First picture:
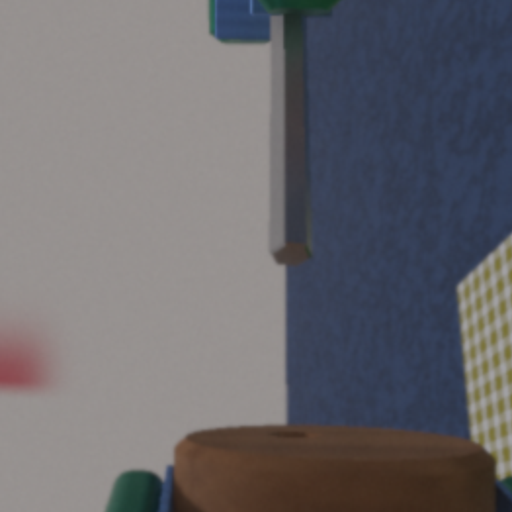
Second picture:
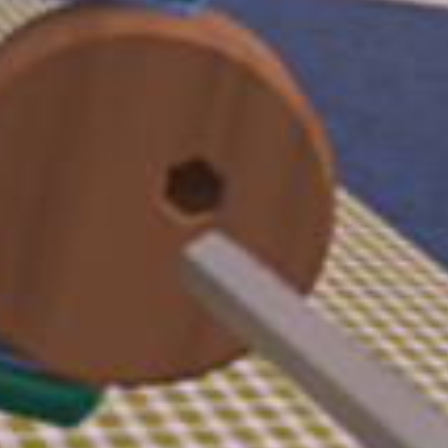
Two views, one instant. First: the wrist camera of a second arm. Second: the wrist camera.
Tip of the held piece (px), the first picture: (290, 256)
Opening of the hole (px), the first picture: (295, 434)
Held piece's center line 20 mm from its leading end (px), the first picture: (289, 151)
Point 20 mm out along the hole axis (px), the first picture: (296, 300)
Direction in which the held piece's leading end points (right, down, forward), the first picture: [-0.05, 0.90, -0.42]
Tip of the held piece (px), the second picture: (205, 260)
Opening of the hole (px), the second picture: (194, 190)
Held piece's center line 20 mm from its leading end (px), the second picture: (324, 363)
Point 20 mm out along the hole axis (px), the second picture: (212, 251)
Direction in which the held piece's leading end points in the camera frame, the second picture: [-0.62, -0.41, 0.67]
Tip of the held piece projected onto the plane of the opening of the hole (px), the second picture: (182, 177)
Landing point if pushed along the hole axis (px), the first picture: (288, 435)
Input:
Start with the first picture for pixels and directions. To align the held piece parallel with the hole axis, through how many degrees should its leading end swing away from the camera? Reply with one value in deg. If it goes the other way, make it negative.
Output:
25
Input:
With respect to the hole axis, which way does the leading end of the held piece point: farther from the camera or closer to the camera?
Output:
Closer
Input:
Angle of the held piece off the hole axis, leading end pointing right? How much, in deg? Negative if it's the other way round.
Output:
1
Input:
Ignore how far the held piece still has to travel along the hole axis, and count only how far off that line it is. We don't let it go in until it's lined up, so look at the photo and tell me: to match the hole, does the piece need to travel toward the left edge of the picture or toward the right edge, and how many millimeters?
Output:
Toward the right edge, 0.9 mm
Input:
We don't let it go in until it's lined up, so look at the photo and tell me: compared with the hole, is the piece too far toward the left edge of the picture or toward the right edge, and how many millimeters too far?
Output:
Toward the left edge, 0.9 mm
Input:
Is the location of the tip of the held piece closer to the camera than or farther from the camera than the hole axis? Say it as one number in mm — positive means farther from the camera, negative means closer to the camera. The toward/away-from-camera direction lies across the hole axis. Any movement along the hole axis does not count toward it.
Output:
-1.7
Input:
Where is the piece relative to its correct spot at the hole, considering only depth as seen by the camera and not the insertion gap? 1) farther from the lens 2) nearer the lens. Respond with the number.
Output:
2
